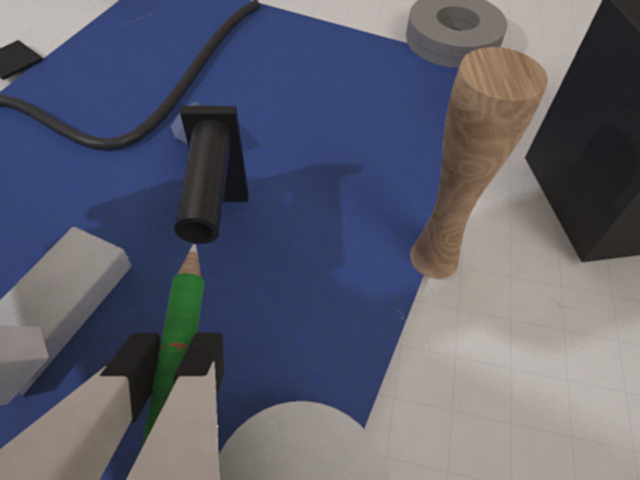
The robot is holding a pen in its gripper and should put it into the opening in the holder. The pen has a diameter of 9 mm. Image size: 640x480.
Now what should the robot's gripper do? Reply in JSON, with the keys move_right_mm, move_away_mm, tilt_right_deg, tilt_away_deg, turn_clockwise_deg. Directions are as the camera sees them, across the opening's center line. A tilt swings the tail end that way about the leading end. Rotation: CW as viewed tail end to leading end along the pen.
{"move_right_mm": 0.1, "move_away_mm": -0.3, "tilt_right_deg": 0, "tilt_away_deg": 0, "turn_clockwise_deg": 0}
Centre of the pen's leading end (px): [194, 245]
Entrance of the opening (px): [196, 231]
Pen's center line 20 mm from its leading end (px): [184, 303]
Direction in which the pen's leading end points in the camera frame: [-0.01, -0.81, 0.58]
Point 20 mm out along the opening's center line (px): [188, 287]
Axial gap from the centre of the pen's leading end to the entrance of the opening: 5.1 mm
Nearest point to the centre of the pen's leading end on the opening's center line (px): [194, 244]
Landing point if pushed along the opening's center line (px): [196, 232]
